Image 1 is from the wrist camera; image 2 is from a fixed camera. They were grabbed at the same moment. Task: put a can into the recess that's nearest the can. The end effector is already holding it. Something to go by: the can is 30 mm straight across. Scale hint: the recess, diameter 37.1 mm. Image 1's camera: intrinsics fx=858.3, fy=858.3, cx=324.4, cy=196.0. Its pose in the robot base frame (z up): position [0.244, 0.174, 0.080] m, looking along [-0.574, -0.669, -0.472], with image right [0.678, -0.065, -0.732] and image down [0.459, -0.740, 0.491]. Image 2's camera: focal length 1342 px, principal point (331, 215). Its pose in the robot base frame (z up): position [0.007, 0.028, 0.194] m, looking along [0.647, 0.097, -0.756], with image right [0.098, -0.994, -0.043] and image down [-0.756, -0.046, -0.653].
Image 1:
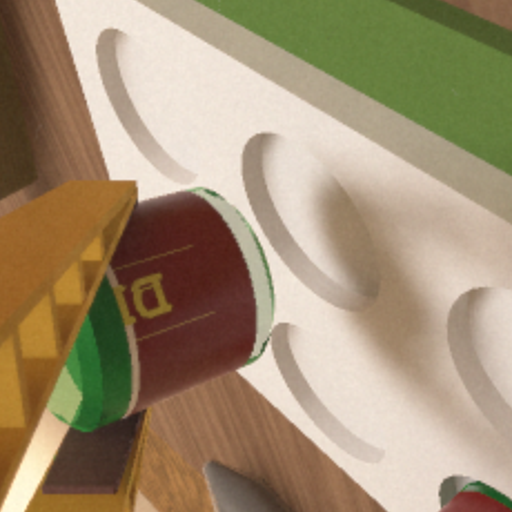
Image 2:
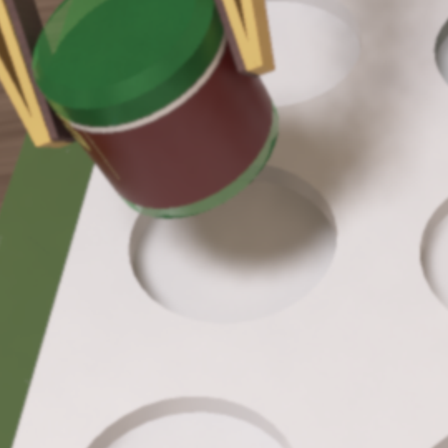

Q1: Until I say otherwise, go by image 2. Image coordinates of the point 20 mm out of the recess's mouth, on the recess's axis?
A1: (221, 161)
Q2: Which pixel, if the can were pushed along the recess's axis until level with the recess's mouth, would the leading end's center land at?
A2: (212, 227)
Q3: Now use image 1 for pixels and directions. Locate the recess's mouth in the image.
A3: (306, 224)
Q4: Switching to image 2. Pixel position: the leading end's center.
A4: (199, 152)
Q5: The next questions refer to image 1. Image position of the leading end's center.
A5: (227, 273)
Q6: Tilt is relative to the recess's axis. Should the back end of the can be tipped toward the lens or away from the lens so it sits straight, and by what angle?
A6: Away from the lens, 10°
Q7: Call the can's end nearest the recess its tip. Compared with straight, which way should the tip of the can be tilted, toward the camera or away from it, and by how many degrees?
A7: Toward the camera, 10°
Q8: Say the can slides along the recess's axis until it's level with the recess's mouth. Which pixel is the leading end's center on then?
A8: (314, 214)
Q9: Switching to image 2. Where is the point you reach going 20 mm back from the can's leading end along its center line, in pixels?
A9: (148, 74)
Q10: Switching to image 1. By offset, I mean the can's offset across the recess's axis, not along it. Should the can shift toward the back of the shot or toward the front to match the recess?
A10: Toward the back
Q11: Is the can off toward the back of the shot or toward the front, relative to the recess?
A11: Toward the front
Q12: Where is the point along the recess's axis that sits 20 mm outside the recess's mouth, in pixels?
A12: (218, 284)
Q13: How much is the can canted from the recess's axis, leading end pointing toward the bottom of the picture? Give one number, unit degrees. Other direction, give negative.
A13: 14
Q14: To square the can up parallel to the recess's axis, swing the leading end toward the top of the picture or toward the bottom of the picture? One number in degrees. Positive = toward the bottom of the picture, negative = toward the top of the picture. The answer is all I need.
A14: -14
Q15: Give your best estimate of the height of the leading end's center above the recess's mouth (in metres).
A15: 0.0193
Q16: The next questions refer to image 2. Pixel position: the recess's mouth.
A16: (232, 238)
